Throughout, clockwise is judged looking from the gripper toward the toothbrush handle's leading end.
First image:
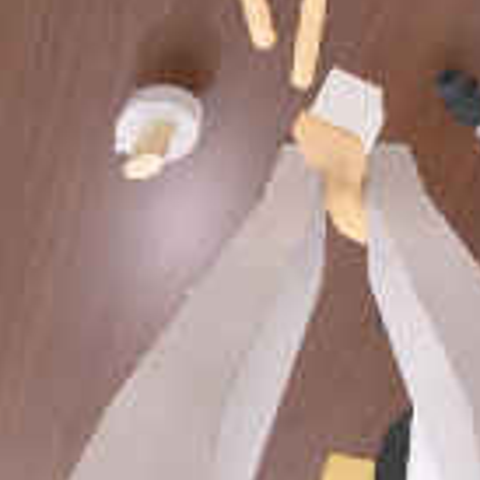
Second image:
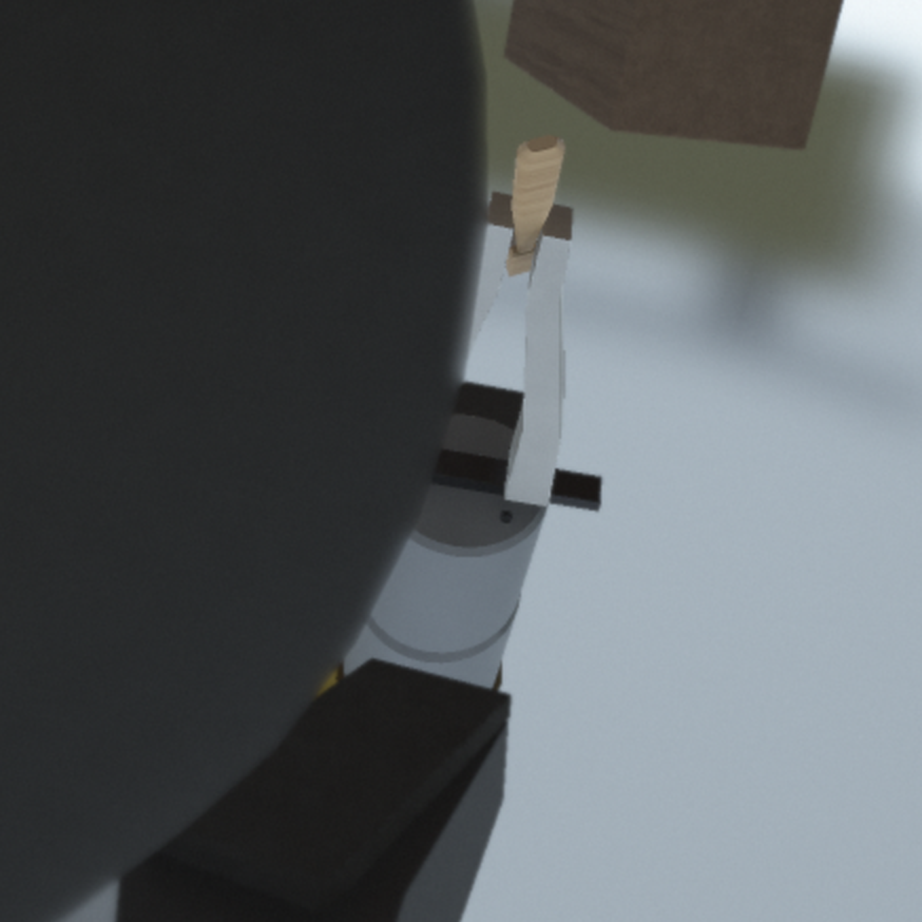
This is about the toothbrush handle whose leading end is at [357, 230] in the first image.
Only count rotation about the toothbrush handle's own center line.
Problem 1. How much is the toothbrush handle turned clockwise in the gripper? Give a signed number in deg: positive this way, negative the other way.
+27

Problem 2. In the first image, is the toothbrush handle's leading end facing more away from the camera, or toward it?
away
